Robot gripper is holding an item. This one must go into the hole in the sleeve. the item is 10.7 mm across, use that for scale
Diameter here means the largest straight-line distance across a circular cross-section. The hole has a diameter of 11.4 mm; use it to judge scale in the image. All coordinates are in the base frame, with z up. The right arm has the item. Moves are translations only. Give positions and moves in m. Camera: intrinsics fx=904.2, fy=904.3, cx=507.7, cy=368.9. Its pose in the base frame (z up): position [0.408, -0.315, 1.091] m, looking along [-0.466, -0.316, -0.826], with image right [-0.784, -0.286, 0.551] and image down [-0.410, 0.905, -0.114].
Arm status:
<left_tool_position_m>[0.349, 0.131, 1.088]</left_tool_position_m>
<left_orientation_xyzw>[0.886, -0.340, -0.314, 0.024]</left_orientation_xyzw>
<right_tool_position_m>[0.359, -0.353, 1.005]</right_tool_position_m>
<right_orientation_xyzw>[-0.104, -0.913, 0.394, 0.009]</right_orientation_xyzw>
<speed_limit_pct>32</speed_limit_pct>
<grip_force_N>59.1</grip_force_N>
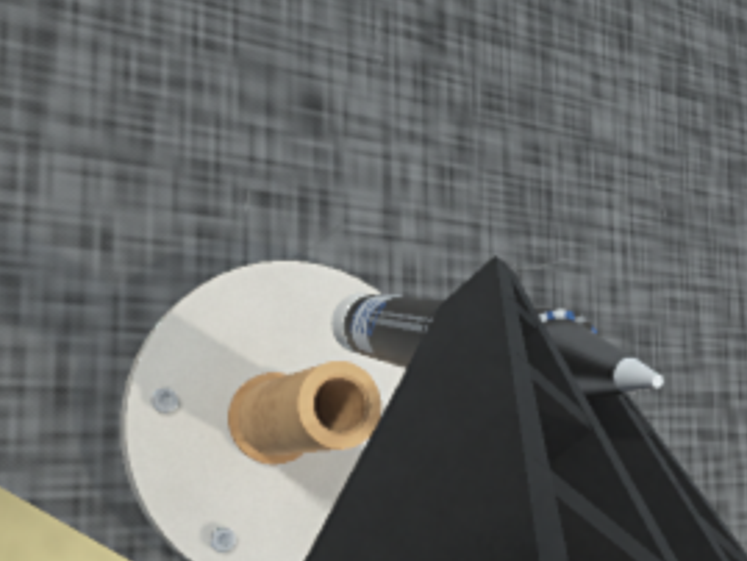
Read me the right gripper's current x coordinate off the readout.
0.359

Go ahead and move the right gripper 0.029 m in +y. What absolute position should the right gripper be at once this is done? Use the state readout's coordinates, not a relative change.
[0.359, -0.324, 1.005]
